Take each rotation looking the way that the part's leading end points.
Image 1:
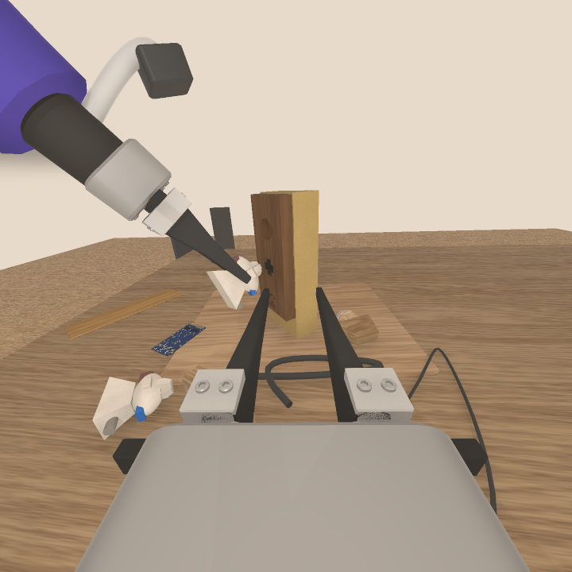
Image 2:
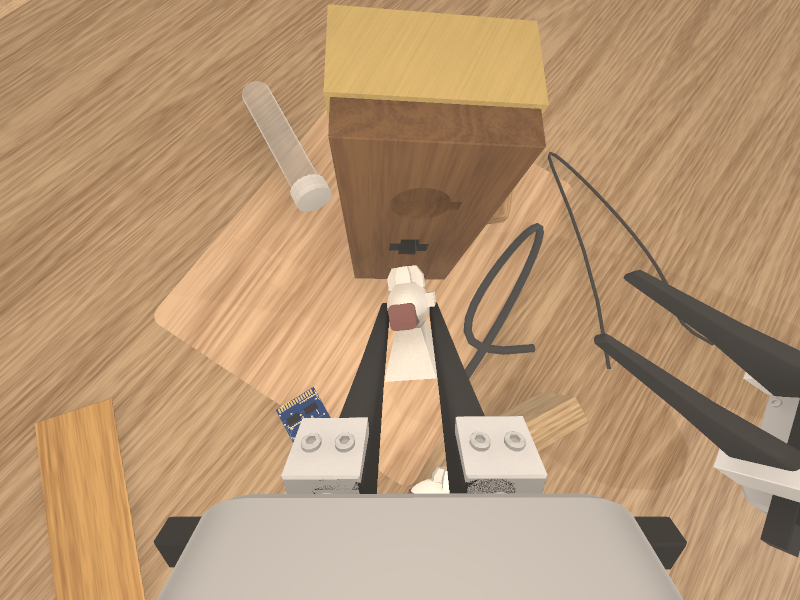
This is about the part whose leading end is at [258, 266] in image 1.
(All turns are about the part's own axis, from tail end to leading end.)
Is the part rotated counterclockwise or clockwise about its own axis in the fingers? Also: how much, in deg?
Counterclockwise, 9.6°
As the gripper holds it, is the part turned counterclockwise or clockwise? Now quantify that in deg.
Counterclockwise, 9.6°
